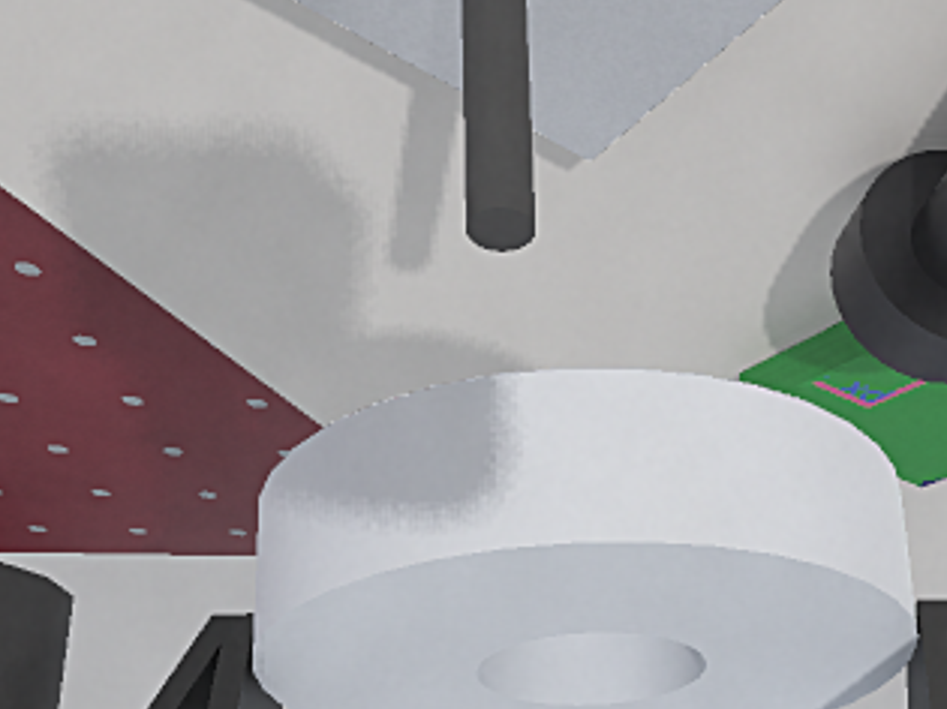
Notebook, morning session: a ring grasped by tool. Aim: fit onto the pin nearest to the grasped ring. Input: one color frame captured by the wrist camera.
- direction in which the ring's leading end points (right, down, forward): [-0.07, -0.94, 0.33]
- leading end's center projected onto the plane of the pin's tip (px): (567, 157)
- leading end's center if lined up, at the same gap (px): (511, 580)
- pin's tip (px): (500, 230)
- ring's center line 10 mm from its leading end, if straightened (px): (592, 651)
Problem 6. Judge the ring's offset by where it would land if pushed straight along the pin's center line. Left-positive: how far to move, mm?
5.9 mm
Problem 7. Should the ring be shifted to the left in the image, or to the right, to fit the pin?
It should be shifted to the left.
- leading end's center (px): (586, 525)
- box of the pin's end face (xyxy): [465, 207, 535, 251]
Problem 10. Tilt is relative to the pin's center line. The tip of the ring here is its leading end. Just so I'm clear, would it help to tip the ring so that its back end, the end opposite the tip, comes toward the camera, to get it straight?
Yes
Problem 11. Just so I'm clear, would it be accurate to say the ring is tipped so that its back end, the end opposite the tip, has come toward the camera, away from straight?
No
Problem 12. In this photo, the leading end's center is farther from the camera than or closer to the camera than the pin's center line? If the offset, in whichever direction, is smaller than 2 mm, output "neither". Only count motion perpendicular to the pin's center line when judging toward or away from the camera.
closer
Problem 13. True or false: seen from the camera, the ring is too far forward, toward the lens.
True
